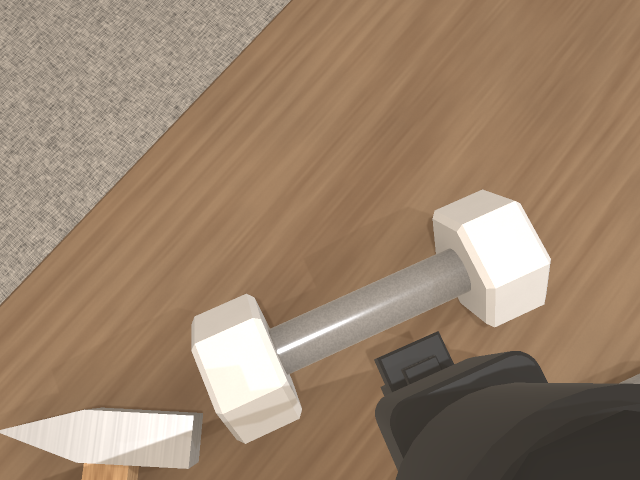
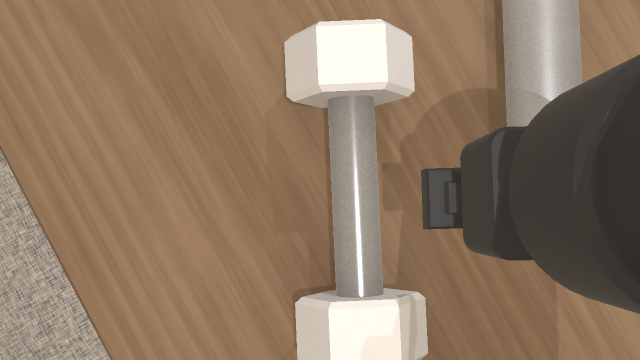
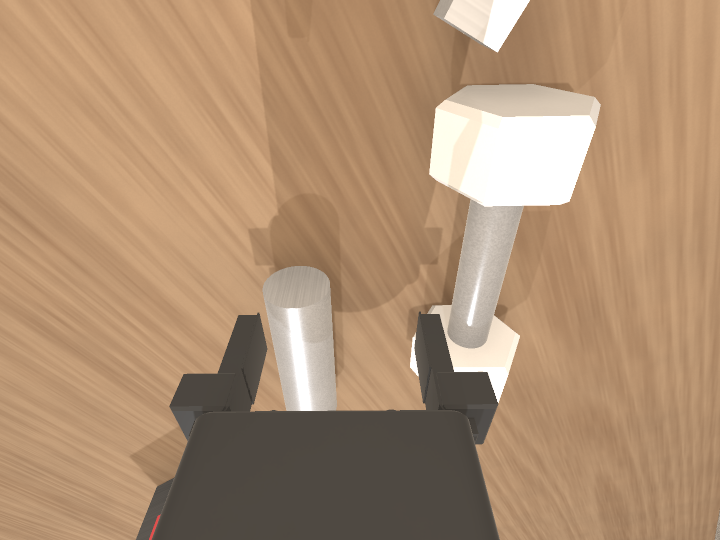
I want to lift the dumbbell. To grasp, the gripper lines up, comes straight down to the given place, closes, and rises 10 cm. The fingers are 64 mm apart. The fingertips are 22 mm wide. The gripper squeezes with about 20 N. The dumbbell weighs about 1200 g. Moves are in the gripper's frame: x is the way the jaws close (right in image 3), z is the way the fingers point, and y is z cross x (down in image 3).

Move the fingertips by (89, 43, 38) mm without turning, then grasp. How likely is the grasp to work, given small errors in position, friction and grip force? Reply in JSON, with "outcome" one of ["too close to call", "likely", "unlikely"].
{"outcome": "unlikely"}

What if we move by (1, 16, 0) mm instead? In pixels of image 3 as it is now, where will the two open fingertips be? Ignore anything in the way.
(271, 357) and (415, 356)

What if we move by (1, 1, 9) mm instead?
(271, 318) and (416, 317)

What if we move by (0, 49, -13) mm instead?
(274, 424) and (410, 423)

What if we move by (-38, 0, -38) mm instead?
(130, 414) and (319, 412)

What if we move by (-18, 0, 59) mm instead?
(251, 252) and (369, 251)

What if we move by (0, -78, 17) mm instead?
(237, 126) and (431, 126)

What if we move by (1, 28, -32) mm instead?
(262, 439) and (423, 437)
